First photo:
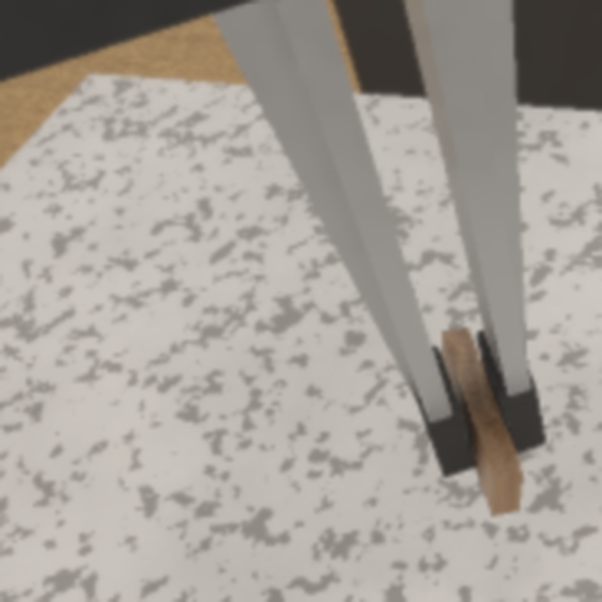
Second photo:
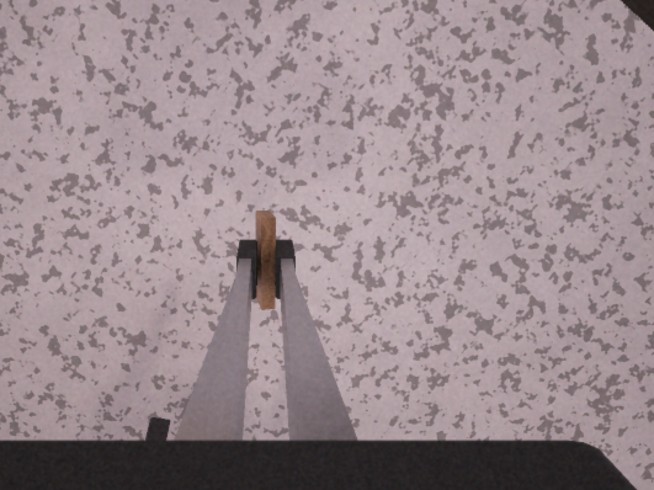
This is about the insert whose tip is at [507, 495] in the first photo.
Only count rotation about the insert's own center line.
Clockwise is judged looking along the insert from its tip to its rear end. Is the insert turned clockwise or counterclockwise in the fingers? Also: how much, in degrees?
clockwise, 12°

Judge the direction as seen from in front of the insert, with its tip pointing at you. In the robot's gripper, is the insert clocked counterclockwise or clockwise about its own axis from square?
clockwise

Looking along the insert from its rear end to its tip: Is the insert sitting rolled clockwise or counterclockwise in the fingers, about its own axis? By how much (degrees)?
counterclockwise, 12°
